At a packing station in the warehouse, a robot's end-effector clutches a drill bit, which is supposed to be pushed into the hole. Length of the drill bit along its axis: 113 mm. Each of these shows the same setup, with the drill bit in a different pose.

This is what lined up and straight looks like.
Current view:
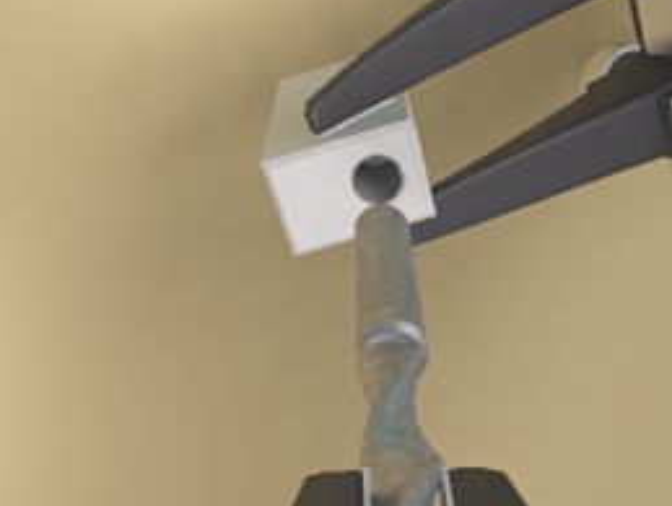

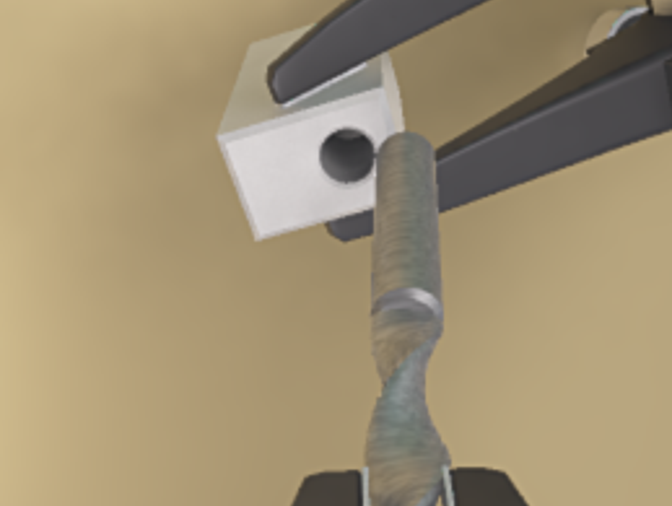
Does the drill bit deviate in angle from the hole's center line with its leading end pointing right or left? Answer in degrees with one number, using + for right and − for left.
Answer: 3
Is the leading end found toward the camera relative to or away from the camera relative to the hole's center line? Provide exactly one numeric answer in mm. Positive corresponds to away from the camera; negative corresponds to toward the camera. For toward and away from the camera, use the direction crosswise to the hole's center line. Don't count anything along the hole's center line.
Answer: -2.5
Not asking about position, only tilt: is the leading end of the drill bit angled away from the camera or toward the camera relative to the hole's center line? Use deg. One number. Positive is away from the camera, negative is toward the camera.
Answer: -8
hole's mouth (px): (347, 157)
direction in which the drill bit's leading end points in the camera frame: [0.03, -0.66, 0.75]
